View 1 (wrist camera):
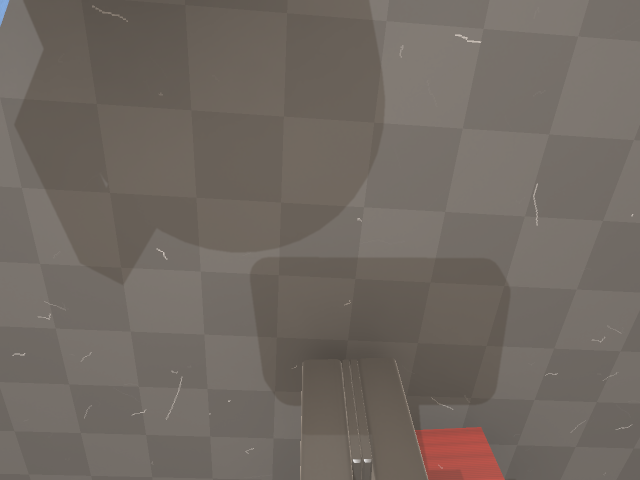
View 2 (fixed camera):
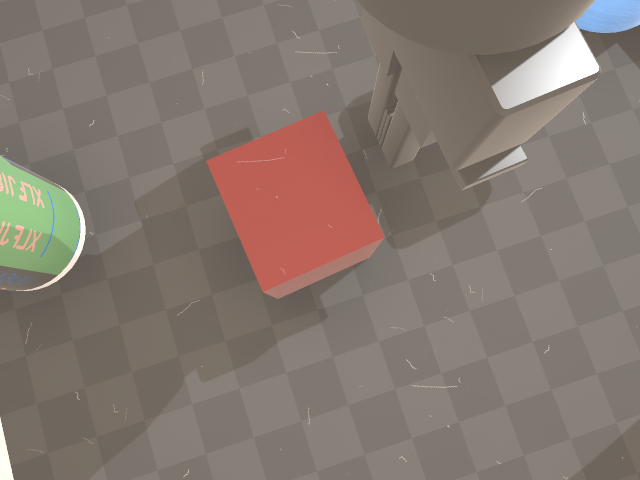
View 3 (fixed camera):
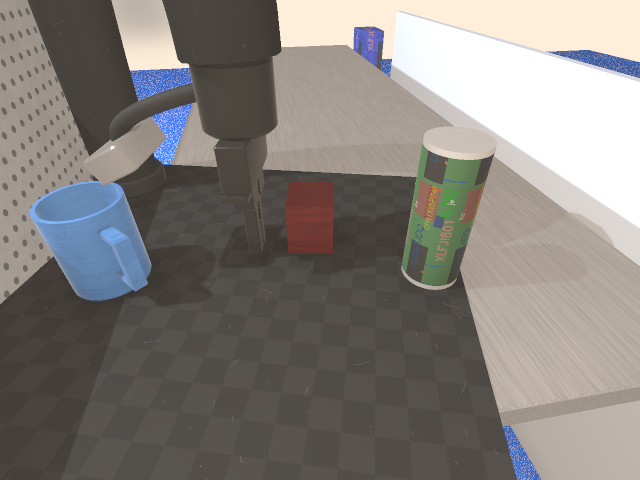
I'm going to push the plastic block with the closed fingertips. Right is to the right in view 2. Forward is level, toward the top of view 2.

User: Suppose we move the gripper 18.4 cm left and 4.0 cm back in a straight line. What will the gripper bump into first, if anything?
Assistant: The plastic block
